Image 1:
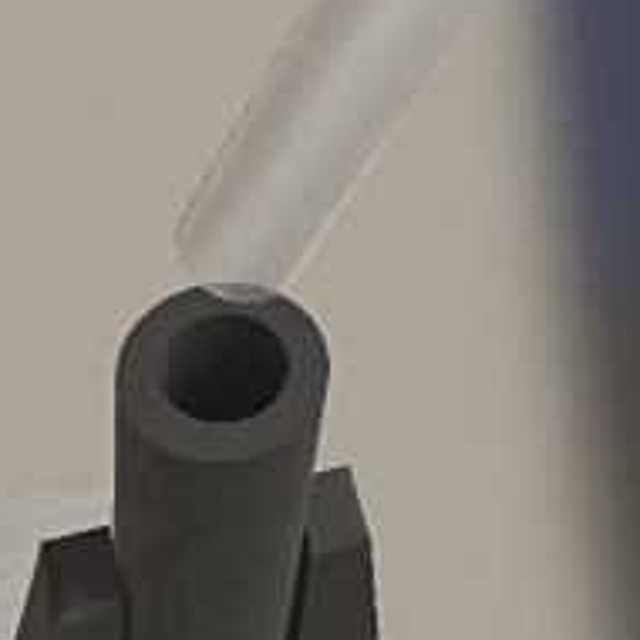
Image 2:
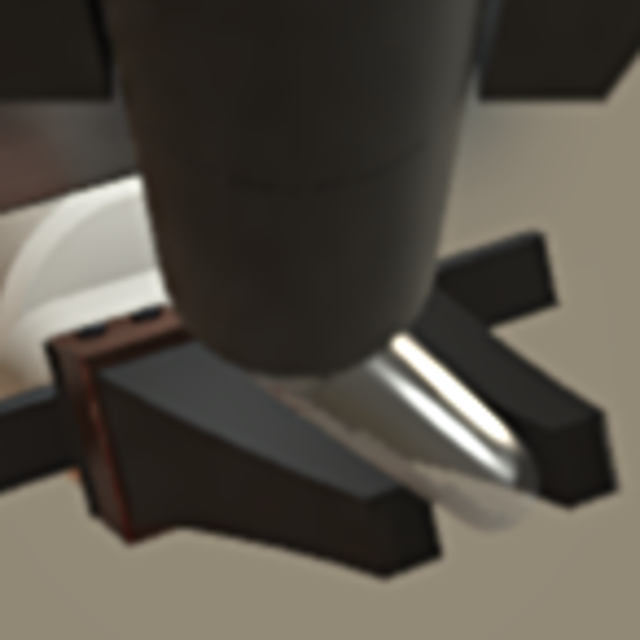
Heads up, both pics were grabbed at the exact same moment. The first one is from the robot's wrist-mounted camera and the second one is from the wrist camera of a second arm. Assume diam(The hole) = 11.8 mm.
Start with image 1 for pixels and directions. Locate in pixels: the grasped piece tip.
[234, 254]
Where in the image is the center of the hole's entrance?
[224, 366]
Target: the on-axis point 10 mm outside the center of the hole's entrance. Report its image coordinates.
[230, 299]
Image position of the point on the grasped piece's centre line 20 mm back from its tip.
[332, 97]
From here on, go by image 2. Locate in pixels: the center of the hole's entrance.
[296, 246]
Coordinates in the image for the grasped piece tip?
[296, 326]
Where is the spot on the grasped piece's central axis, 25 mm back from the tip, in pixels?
[386, 398]
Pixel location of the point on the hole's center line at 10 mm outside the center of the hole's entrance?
[297, 297]
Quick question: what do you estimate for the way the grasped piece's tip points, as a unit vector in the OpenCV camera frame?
[-0.32, -0.24, -0.92]
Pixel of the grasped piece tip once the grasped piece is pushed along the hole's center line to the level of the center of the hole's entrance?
[295, 247]
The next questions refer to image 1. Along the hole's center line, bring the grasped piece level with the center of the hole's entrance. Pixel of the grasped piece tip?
[223, 366]
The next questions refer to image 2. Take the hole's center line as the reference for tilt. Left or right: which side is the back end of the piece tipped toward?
Right
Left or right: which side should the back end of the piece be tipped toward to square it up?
Left
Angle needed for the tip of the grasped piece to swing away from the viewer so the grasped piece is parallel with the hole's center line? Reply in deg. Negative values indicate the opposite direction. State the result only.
3.5
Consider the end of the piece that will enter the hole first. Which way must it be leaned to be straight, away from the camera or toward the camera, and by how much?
Away from the camera, 3.5°
